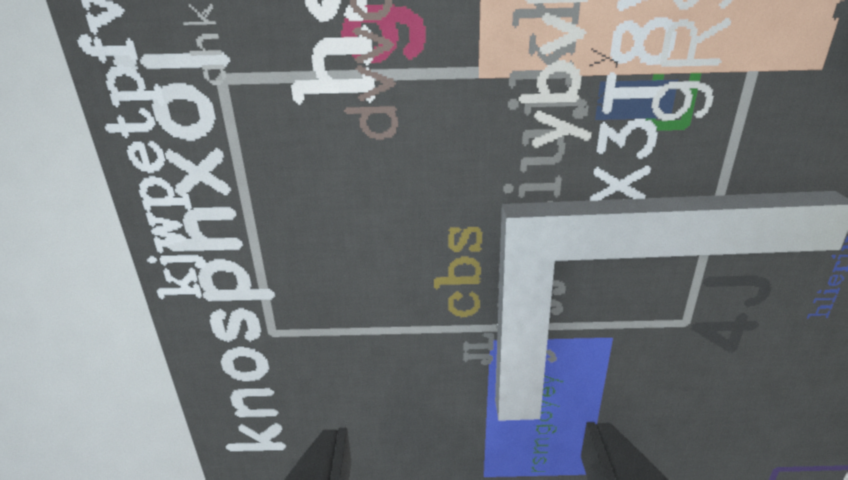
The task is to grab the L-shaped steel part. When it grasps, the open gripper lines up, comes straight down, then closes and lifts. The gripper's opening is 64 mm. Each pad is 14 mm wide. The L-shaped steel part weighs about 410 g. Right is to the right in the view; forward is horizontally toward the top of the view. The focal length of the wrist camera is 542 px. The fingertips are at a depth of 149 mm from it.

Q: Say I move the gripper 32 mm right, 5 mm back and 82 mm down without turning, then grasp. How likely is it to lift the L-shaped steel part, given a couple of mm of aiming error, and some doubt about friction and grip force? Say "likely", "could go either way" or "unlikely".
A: could go either way

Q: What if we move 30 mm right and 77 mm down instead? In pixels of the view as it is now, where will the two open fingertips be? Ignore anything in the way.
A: (445, 286) and (605, 282)

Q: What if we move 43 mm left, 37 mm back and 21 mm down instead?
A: (238, 468) and (425, 464)

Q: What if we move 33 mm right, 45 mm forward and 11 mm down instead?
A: (472, 284) and (725, 278)

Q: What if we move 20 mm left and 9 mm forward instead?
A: (271, 421) and (511, 415)

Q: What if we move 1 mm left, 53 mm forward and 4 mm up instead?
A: (325, 293) and (615, 286)

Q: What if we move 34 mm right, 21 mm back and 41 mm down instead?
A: (459, 392) and (637, 387)

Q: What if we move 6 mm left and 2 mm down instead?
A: (330, 439) and (560, 434)
